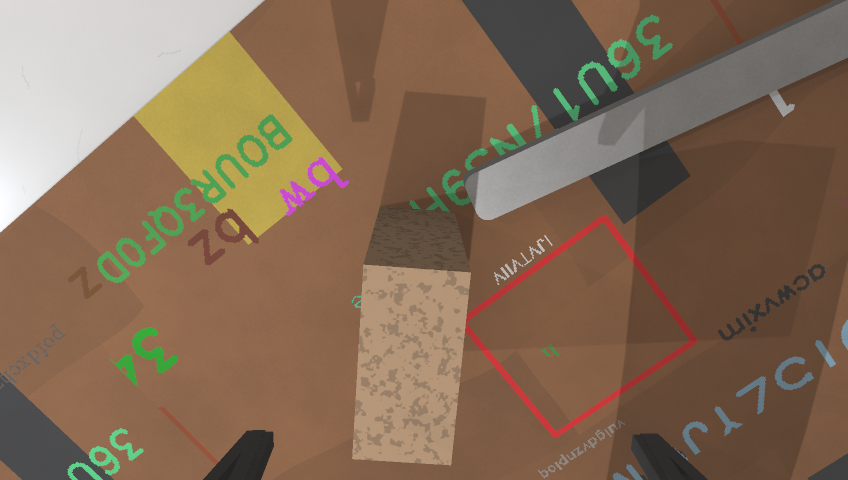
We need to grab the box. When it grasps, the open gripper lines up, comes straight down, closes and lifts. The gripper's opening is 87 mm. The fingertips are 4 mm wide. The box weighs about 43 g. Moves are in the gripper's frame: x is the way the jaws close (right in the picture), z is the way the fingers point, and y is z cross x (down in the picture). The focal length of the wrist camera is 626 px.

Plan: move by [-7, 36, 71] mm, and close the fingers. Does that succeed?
No
